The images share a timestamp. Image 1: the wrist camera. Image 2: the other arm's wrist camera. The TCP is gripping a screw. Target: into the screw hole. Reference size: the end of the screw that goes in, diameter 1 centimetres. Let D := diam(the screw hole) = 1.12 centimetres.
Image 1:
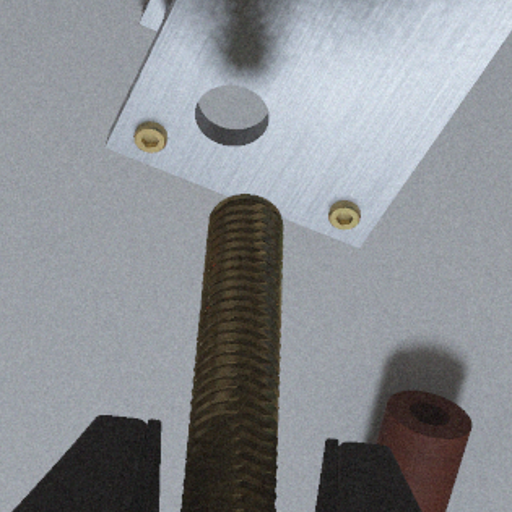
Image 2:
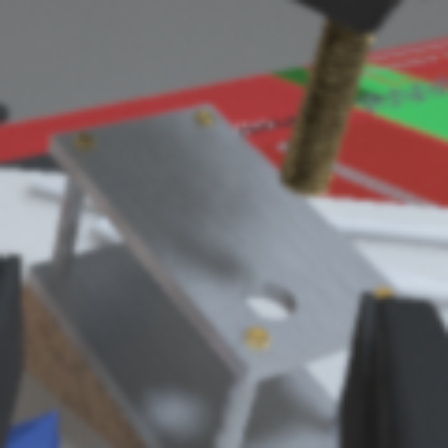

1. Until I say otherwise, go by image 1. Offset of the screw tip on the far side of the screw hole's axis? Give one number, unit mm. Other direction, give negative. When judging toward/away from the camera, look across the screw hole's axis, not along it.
-2
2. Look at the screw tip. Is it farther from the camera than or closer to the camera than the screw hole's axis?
Closer
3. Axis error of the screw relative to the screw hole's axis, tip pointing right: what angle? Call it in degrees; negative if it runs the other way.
-2
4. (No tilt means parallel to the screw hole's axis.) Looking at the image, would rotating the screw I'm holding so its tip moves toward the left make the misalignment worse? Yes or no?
Yes
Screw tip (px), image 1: (246, 220)
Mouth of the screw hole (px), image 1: (232, 116)
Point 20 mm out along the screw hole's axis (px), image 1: (220, 199)
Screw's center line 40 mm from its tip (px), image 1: (231, 461)
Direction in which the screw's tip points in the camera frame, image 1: [0.03, -0.61, 0.79]
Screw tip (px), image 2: (302, 183)
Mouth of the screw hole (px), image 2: (268, 299)
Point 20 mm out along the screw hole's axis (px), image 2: (291, 219)
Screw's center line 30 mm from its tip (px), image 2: (342, 50)
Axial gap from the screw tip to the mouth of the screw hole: 26 mm
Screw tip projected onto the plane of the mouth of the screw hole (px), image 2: (273, 287)
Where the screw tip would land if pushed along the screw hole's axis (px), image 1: (258, 110)
